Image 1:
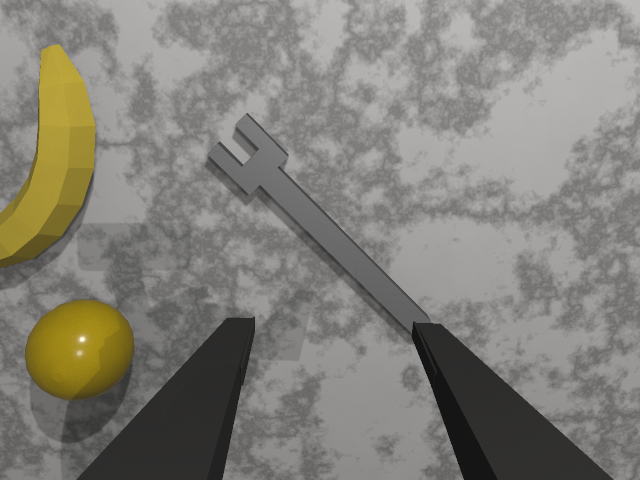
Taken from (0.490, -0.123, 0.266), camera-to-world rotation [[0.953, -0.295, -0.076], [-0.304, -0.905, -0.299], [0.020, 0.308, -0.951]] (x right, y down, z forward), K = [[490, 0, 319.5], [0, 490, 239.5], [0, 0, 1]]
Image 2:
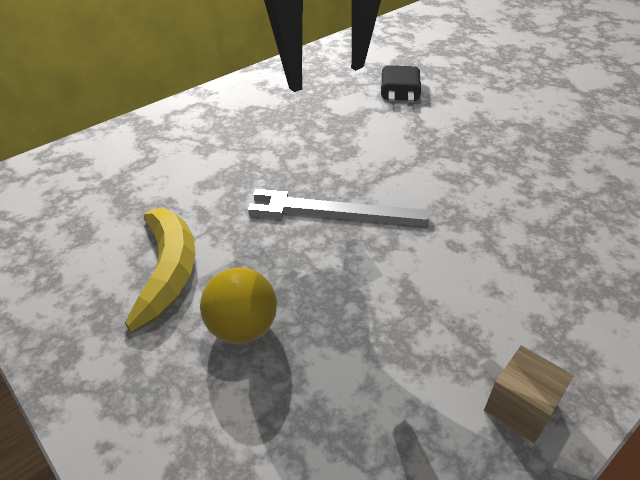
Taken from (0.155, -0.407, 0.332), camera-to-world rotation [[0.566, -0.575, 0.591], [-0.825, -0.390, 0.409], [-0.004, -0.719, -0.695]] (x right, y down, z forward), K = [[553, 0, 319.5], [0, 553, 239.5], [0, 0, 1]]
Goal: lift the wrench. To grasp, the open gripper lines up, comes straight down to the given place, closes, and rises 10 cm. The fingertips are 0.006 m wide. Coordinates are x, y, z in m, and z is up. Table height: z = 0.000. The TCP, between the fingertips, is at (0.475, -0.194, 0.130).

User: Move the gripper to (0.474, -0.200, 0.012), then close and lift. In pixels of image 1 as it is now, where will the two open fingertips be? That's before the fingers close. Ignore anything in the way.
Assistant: (280, 231) and (370, 234)

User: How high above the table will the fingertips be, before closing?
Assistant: 0.012 m

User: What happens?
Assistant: The fingers miss it, and close on air.

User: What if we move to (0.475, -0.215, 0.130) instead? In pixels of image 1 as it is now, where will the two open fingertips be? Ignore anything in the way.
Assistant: (277, 381) and (428, 384)

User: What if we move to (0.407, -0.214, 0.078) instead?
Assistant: (136, 350) and (249, 353)
